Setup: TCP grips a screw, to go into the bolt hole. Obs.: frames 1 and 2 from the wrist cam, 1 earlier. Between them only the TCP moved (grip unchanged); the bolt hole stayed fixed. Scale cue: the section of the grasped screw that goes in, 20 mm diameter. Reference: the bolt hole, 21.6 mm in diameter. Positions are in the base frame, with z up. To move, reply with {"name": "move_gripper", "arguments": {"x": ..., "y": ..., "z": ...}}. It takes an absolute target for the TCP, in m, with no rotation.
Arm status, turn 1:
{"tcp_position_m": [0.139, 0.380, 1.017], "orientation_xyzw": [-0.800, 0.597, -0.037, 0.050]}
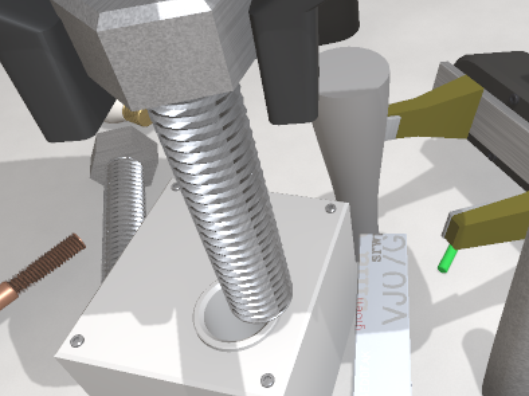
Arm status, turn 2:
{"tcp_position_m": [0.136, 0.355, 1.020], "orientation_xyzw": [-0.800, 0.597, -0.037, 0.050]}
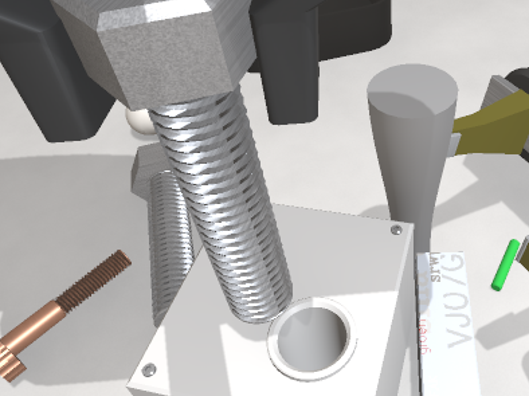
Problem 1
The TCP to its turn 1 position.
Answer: {"name": "move_gripper", "arguments": {"x": 0.139, "y": 0.380, "z": 1.017}}

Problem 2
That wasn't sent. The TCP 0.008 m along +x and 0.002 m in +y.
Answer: {"name": "move_gripper", "arguments": {"x": 0.144, "y": 0.357, "z": 1.020}}
